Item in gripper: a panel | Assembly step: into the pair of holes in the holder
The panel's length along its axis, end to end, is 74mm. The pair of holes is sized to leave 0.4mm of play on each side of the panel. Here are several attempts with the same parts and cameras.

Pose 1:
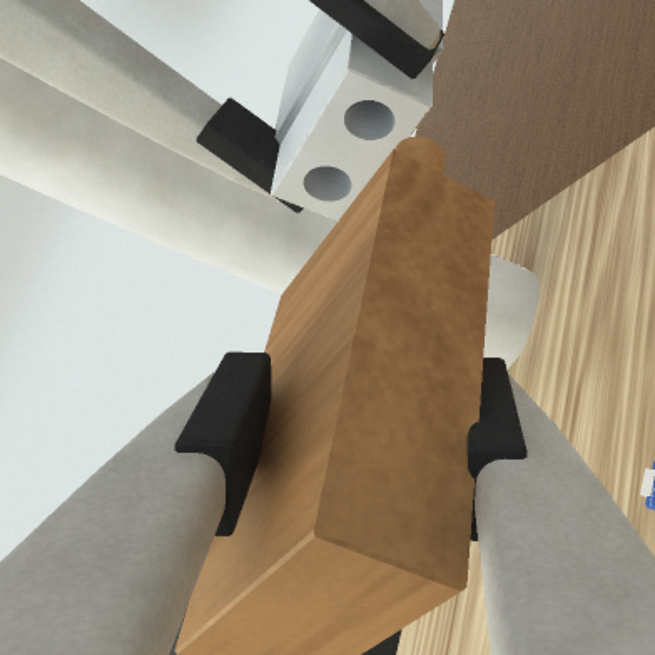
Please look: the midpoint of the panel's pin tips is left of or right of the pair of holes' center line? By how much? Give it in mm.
Right, 8.8 mm
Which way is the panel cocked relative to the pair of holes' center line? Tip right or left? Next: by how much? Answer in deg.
Right, 6 degrees
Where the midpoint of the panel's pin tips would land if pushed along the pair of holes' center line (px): (396, 129)

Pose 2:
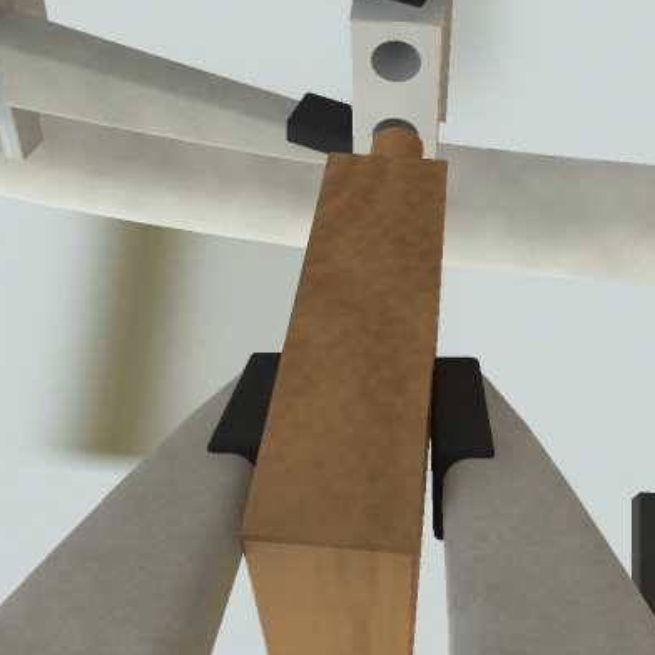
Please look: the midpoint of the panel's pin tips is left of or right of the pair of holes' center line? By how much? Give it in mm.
Right, 2.0 mm
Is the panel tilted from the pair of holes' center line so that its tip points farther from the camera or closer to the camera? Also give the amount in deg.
0 degrees
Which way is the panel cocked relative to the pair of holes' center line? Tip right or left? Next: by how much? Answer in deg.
Right, 2 degrees
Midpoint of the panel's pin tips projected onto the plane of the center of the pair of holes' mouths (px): (406, 98)

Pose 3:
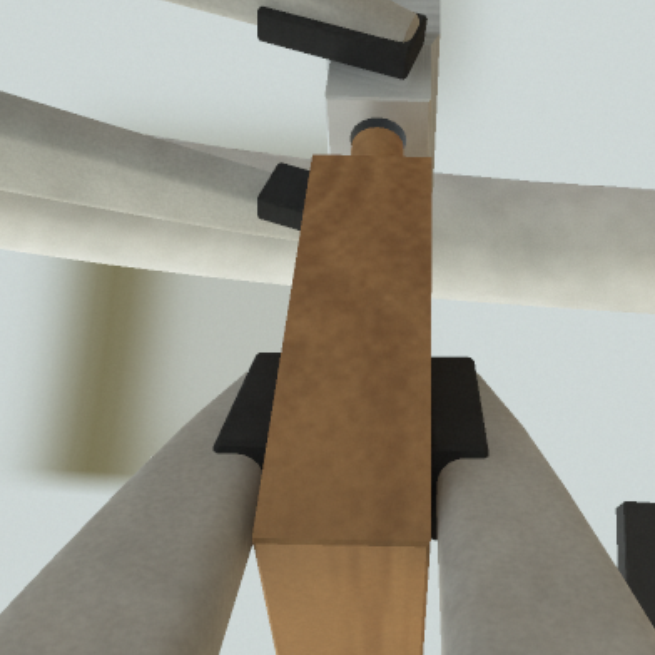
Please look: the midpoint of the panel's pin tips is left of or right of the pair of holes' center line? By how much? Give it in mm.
0.0 mm
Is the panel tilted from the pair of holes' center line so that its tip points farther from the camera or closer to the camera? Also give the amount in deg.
0 degrees
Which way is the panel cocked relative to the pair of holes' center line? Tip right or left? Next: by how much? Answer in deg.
0 degrees
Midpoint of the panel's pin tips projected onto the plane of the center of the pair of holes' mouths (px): (378, 180)

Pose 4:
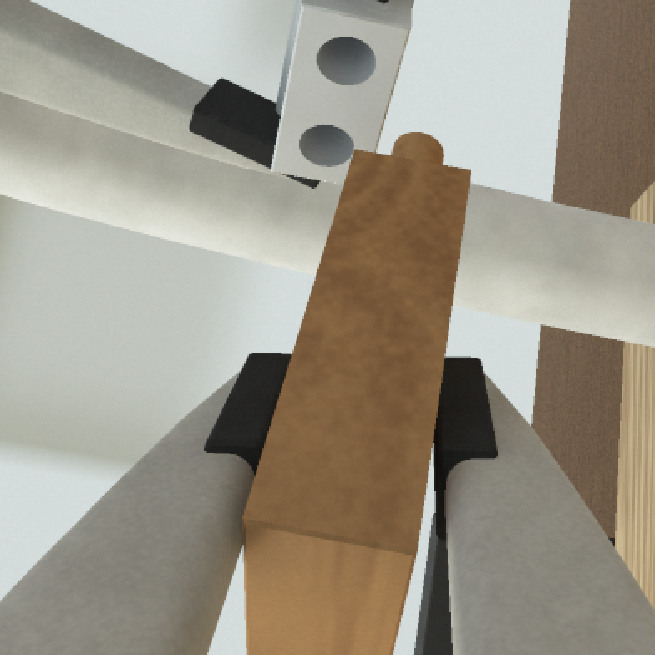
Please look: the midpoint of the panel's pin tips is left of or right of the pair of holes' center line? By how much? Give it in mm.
Right, 14.3 mm
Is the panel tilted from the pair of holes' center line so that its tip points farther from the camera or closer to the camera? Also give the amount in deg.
0 degrees
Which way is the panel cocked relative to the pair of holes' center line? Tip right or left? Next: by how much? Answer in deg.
Right, 7 degrees
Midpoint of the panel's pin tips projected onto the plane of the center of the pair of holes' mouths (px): (413, 172)

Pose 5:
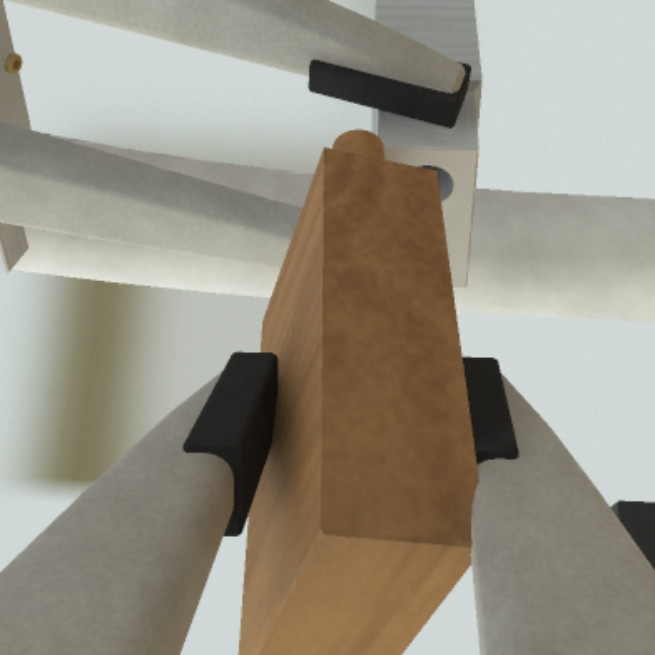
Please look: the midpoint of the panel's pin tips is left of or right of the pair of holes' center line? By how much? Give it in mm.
Left, 14.9 mm
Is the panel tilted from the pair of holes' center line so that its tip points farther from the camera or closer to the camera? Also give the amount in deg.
0 degrees
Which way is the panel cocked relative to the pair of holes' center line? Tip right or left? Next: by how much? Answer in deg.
Left, 4 degrees
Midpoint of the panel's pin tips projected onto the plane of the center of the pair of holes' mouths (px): (343, 184)

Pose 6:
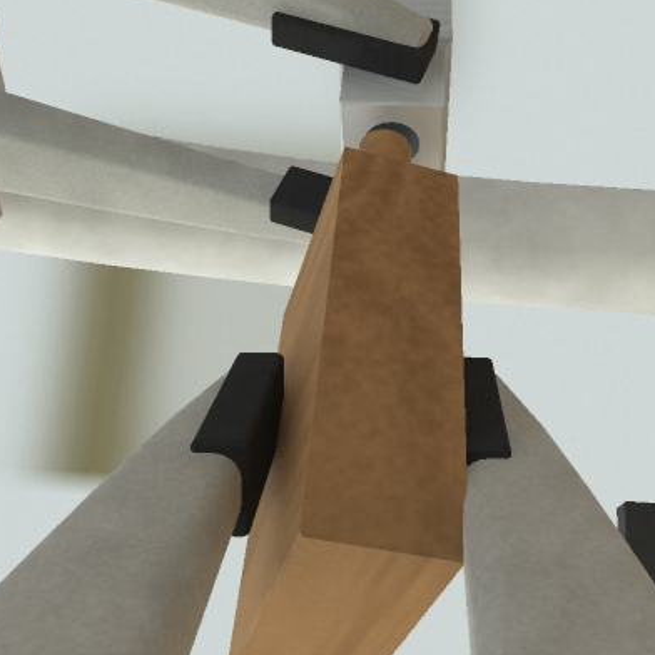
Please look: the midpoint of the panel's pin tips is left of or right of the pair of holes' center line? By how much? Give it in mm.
Left, 3.8 mm
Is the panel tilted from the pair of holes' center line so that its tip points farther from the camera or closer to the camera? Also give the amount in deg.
0 degrees
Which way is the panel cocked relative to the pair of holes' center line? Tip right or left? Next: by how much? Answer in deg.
0 degrees
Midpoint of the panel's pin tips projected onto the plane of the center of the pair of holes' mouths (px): (370, 178)
